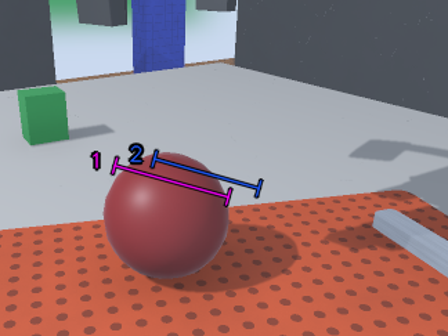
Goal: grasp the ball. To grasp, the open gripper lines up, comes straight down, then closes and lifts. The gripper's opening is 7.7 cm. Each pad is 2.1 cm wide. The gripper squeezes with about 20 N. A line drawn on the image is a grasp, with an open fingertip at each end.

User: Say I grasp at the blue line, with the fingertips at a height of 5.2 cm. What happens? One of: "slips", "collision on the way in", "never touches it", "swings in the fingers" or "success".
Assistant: slips
